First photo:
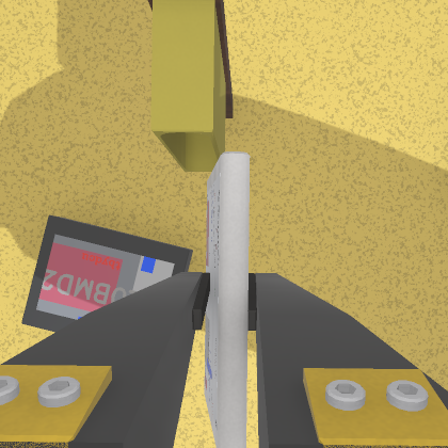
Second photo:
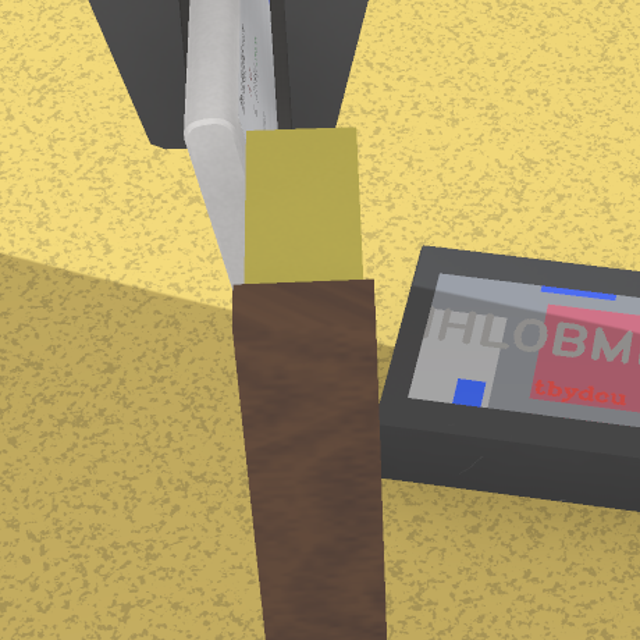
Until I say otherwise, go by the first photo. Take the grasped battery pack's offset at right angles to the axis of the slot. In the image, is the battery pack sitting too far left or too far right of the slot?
Right
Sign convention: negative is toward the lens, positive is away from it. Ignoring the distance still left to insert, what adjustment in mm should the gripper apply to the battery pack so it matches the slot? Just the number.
2.9
